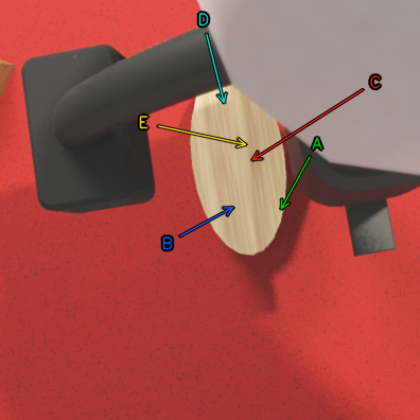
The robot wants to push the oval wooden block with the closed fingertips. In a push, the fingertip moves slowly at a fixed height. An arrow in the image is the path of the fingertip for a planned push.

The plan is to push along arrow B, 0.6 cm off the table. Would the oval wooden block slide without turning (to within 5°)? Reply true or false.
false

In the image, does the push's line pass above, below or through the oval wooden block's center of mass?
Below it

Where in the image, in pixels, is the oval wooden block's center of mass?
(239, 164)

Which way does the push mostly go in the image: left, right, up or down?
right
